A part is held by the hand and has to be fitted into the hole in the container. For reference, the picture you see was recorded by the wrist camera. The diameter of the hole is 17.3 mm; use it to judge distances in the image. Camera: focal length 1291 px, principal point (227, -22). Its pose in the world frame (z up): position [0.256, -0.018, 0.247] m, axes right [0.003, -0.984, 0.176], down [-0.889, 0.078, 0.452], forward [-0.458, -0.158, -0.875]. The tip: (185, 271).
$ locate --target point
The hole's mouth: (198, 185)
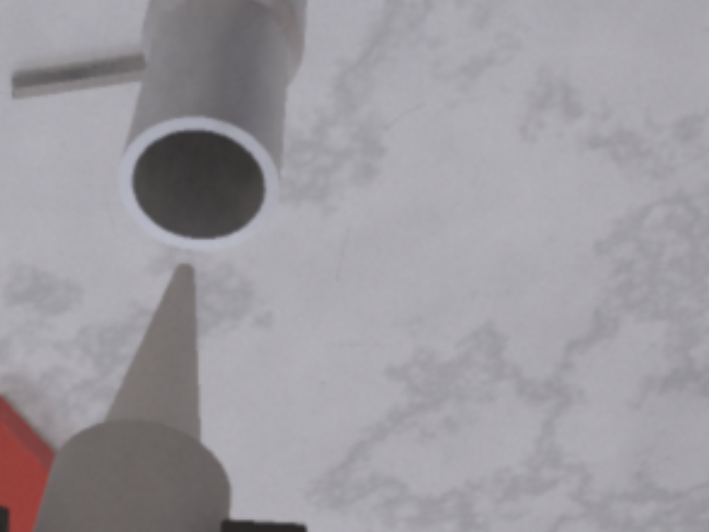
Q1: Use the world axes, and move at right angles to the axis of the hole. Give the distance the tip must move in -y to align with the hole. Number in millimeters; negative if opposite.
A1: 0.2
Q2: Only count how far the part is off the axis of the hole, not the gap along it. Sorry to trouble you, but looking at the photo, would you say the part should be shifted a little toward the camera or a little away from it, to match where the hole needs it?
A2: toward
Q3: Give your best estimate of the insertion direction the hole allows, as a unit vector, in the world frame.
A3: [-0.01, -0.25, -0.97]
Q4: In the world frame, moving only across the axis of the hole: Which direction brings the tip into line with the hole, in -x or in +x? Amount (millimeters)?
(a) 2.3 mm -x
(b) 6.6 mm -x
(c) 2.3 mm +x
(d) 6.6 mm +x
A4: c
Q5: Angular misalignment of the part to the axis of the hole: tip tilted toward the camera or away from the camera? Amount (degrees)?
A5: Away, 1°
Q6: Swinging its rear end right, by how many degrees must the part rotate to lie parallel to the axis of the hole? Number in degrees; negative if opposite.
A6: 1
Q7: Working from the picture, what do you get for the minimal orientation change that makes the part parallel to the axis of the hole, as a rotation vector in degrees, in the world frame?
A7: [1, -1, 0]
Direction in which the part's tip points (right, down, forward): [0.10, -0.43, 0.90]
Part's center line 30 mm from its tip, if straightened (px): (152, 467)
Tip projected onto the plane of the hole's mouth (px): (196, 200)
